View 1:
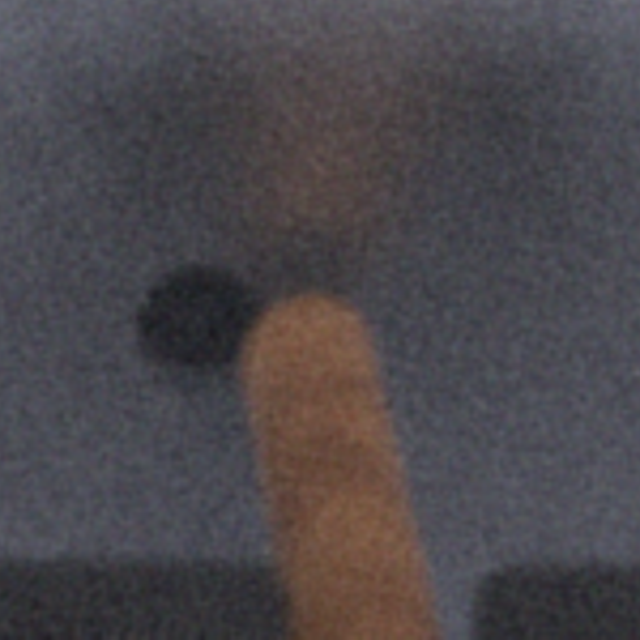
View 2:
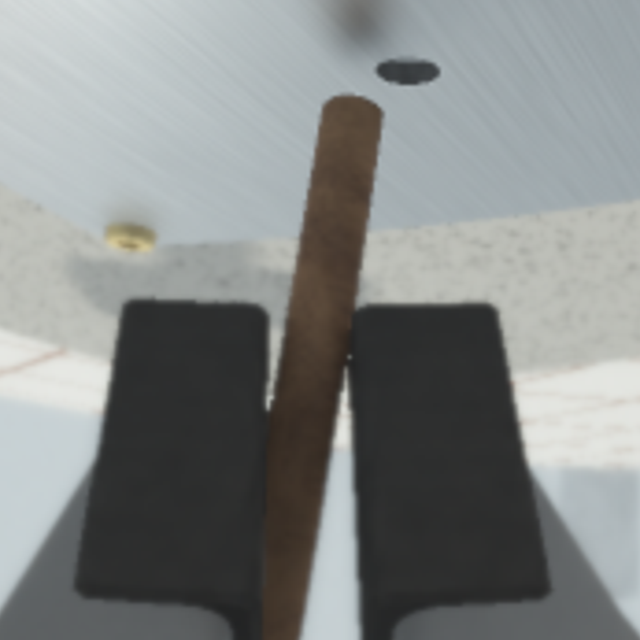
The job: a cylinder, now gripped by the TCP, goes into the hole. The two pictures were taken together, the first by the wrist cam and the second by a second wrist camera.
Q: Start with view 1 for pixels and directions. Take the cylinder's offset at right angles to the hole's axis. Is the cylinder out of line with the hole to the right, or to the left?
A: right
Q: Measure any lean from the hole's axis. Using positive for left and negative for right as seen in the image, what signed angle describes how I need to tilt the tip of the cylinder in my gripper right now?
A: -5°
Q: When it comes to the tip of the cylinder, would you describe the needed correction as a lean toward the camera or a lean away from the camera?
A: Away
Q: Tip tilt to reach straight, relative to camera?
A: 2° away from the camera.
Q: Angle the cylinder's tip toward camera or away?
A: away
